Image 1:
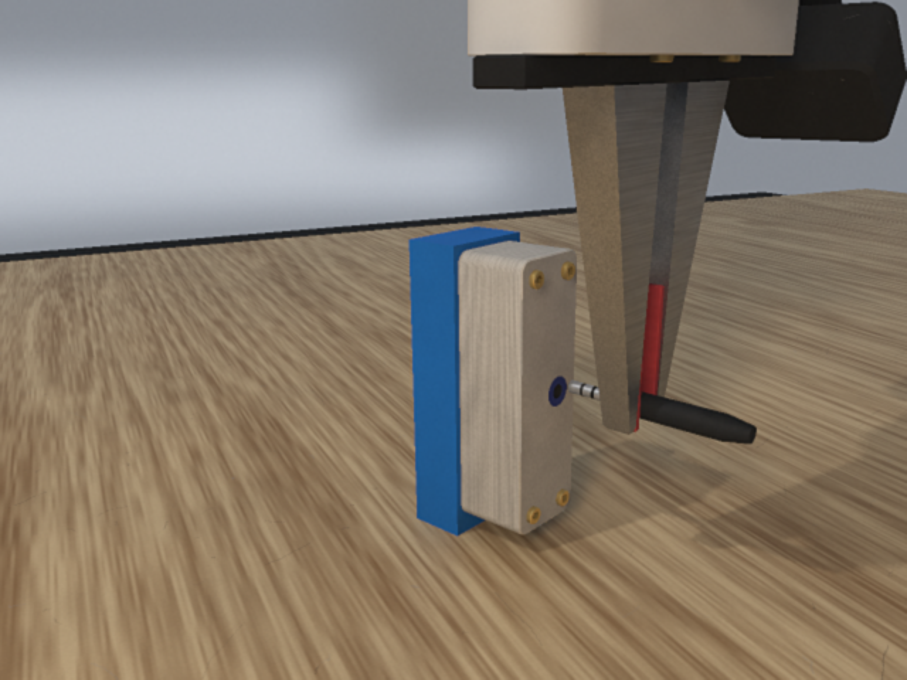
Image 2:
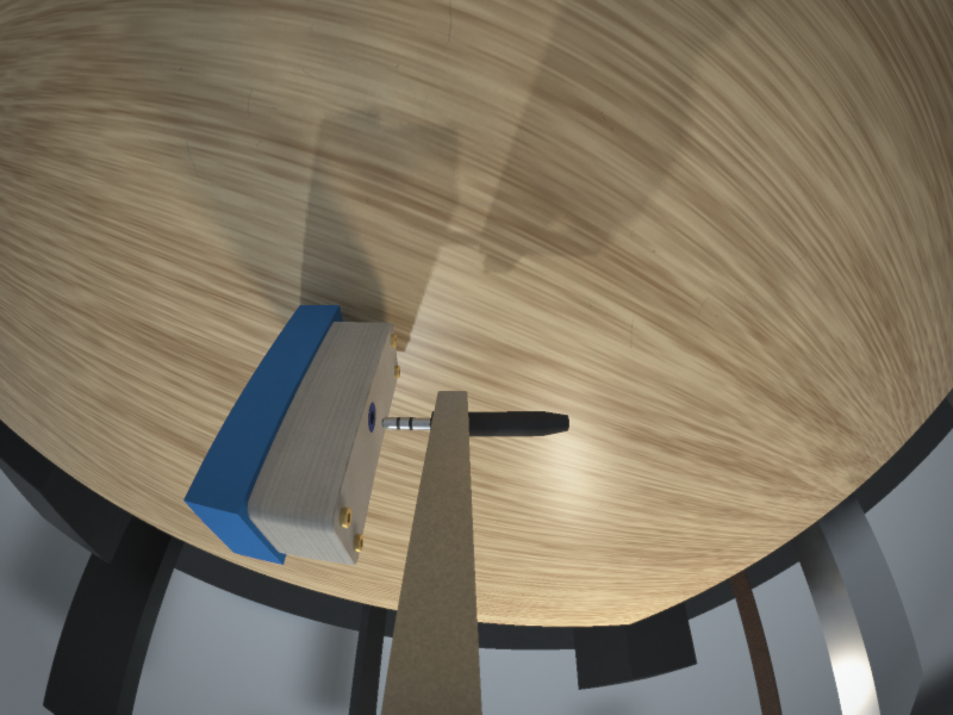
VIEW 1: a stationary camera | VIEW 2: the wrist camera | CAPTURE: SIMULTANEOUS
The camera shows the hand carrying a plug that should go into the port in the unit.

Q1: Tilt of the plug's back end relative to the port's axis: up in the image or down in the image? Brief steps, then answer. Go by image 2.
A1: Tip at (382,422)
50 mm back along its center line: (561,423)
If it were straight, that would be at (561,428)
The difference has a component of 5.5 px up in the image
At about 3.54 px/mm, that's 5.5 / 3.54 = 1.6 mm
Its back end leans asin(1.6 / 50) = 2° that way, so its tip points down in the image
Answer: up
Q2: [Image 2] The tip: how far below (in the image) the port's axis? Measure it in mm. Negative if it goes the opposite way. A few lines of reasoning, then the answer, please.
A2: Tip at (382,422), port at (371,417)
Gap along the axis ≈ 3.7 mm
Pushed straight in, it lands at (370,422)
Its miss has a component of 4.8 px down in the image
Scale that way ≈ 3.51 px/mm
Offset = 4.8 / 3.51 = 1.4 mm
Answer: +1.4
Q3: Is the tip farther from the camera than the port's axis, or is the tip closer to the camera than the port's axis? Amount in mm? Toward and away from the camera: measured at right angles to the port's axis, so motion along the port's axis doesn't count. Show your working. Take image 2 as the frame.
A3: Image 2: tip at (382,422), port at (371,417)
Image 1: tip at (569,386), port at (557,391)
Let g be the gap along the axis, d the offset away from image 2's camera, and s the offset downward in image 2
s ≈ 1.4 mm
In image 2 it looks 3.1 mm out along the axis: 0.97 g + 0.25 d = 3.1
In image 1 it looks -2.3 mm across the axis (down is positive): 0.91 d - 0.41 s = -2.3
Solving: g = 3.7 mm, d = -1.9 mm
Answer: 1.9 mm closer
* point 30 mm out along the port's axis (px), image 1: (653,417)
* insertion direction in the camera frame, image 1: [-0.74, -0.18, 0.65]
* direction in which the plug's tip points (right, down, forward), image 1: [-0.76, -0.19, 0.62]
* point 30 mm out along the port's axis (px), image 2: (476,422)
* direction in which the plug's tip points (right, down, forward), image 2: [-1.00, 0.00, -0.01]
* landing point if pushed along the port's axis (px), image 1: (558,383)
